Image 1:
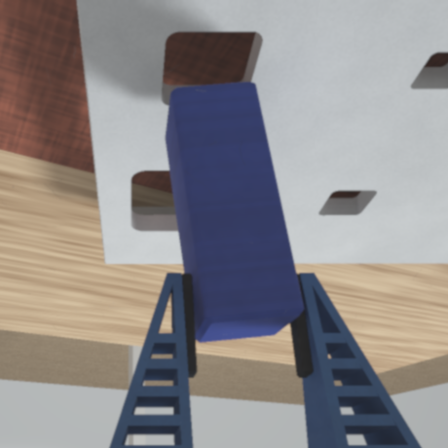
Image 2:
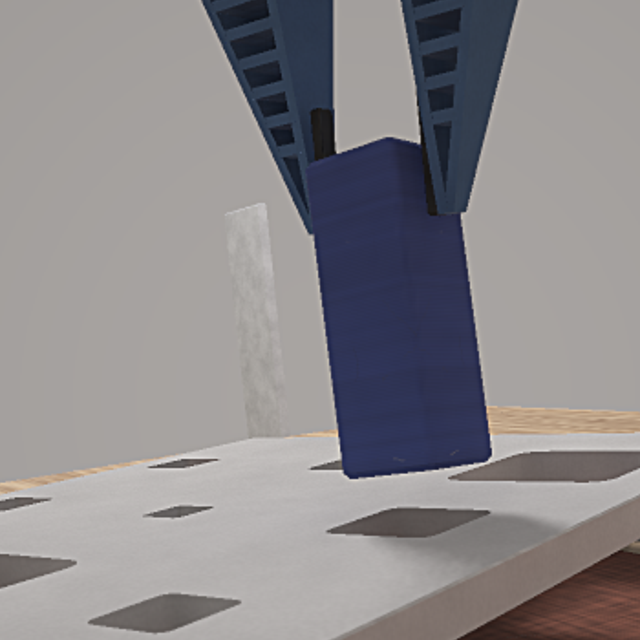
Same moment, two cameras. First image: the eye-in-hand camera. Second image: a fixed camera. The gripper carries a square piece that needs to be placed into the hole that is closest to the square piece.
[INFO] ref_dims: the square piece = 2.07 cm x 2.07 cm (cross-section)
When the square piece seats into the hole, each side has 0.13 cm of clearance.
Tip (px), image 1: (206, 110)
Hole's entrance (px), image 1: (208, 72)
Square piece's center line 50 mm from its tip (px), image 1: (239, 294)
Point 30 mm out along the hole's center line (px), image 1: (216, 168)
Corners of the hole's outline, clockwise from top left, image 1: (166, 31), (265, 31), (244, 105), (160, 106)
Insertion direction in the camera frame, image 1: [0.00, -0.93, 0.38]
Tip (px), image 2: (419, 470)
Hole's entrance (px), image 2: (409, 521)
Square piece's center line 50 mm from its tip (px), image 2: (384, 200)
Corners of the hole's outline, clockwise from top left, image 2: (318, 532), (393, 507), (497, 510), (427, 538)
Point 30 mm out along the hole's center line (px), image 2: (393, 355)
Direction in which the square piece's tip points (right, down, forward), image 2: [0.13, 0.99, -0.05]
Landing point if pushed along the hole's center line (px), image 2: (423, 516)
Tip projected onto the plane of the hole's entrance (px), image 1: (204, 84)
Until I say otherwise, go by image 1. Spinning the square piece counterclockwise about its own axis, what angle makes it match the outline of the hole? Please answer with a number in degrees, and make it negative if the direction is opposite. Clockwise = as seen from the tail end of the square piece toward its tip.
0
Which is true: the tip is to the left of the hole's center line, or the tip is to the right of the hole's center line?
Left
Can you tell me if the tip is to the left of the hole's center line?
Yes
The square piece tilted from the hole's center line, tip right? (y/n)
No
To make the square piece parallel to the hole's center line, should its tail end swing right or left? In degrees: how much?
Left, 5 deg
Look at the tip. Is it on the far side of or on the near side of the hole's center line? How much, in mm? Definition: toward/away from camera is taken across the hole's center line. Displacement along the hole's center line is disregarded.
Far side, 4 mm
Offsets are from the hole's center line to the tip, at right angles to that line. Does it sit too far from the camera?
Yes.
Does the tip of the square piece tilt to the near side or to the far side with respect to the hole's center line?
Near side
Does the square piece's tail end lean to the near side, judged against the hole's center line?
No
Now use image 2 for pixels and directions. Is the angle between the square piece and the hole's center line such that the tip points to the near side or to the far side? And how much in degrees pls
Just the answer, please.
Near side, 7 deg
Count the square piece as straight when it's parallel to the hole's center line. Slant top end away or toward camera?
toward
